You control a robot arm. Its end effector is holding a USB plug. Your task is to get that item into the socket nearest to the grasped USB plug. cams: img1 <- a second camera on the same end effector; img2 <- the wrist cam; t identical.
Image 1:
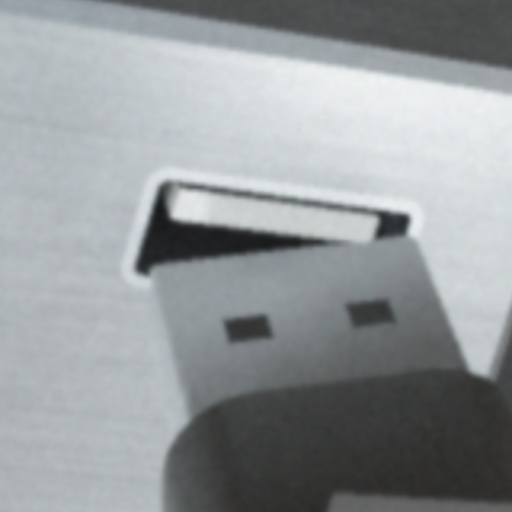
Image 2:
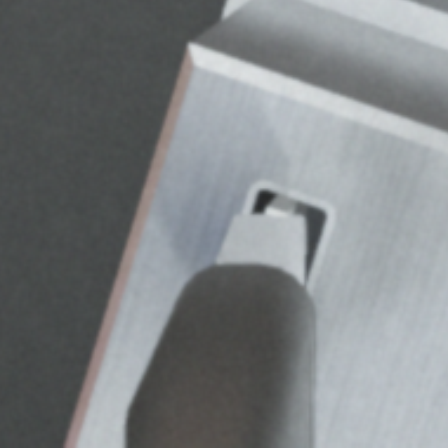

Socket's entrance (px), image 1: x=275, y=242
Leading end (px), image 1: x=284, y=289
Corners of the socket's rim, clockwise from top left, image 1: x=159, y=176, x=415, y=211, x=386, y=306, x=129, y=275
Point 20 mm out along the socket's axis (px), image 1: x=383, y=475
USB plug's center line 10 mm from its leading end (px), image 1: x=327, y=425
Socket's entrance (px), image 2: x=266, y=287
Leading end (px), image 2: x=268, y=306
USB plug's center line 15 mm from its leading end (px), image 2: x=238, y=405
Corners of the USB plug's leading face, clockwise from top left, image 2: x=234, y=212, x=305, y=214, x=302, y=400, x=231, y=398
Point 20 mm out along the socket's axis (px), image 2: x=186, y=404
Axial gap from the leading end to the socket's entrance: 3.0 mm
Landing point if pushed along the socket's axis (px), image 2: x=278, y=292
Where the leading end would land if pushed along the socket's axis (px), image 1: x=270, y=259

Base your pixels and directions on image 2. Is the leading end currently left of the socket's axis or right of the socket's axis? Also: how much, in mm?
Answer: Right, 0.8 mm

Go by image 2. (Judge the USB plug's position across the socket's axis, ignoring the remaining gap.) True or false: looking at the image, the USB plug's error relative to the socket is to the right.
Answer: True

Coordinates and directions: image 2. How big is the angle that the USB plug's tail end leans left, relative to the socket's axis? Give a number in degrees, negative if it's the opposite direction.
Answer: -6

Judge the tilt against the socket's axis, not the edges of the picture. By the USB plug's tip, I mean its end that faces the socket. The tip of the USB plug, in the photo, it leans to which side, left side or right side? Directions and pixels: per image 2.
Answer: left

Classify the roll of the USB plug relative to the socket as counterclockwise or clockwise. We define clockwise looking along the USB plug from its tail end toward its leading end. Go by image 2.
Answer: Counterclockwise

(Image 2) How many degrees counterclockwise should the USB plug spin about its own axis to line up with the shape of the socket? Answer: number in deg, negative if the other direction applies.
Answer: -16

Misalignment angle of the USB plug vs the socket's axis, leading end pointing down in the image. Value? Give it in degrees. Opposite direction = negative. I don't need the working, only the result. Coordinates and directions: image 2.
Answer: -2

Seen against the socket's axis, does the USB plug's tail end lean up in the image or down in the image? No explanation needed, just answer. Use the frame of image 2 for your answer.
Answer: Down

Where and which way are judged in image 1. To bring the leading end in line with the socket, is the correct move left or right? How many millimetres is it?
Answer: Right, 0.5 mm

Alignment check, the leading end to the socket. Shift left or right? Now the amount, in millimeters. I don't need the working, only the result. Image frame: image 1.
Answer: Right, 0.5 mm
